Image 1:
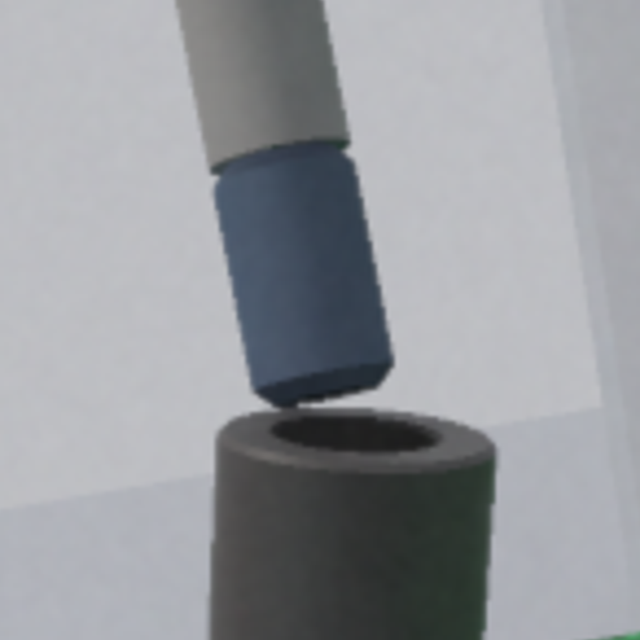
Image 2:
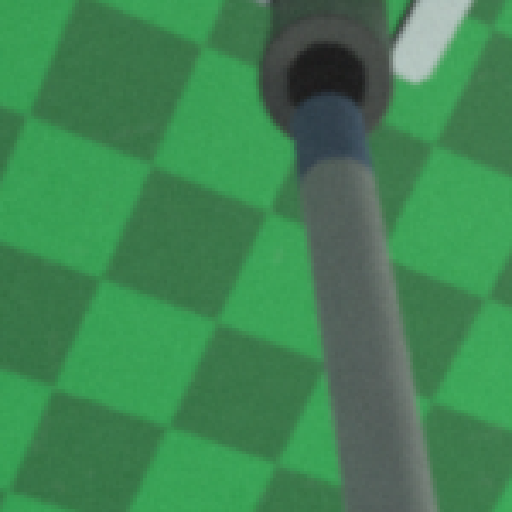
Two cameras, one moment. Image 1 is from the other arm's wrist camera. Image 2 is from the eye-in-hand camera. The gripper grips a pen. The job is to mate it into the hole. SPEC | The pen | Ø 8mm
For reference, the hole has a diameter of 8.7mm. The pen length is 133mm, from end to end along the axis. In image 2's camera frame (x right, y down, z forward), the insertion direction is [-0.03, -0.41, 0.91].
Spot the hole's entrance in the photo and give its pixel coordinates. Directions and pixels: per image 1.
[357, 433]

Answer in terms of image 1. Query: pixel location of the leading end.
[327, 396]

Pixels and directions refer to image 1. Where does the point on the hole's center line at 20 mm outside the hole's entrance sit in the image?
[377, 50]

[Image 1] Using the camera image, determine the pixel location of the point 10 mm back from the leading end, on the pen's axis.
[291, 216]

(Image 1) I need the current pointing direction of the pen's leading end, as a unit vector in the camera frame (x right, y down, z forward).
[0.19, 0.98, -0.04]

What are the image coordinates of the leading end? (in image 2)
[326, 120]

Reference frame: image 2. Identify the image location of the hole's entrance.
[326, 82]

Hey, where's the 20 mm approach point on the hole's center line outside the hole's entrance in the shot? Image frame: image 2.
[323, 121]

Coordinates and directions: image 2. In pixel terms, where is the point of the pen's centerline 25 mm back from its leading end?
[348, 256]

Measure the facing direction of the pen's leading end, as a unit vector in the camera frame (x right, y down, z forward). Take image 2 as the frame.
[-0.12, -0.70, 0.70]

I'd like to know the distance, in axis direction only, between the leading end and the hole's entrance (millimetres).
1.2 mm

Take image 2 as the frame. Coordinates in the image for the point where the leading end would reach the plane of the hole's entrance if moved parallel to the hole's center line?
[326, 118]

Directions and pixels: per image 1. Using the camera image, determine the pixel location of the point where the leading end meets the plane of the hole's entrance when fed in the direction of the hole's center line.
[326, 418]

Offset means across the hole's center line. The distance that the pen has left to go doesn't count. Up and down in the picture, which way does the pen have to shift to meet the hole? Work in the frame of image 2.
Up

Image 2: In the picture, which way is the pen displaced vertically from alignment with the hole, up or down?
Down

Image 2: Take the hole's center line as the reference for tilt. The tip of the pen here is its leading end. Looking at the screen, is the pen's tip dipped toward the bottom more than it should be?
No

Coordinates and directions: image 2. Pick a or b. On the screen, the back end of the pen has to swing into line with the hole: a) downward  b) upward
b

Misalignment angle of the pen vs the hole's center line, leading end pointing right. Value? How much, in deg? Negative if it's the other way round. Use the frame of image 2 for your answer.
-6

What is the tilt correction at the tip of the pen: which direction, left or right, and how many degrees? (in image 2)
Right, 6°
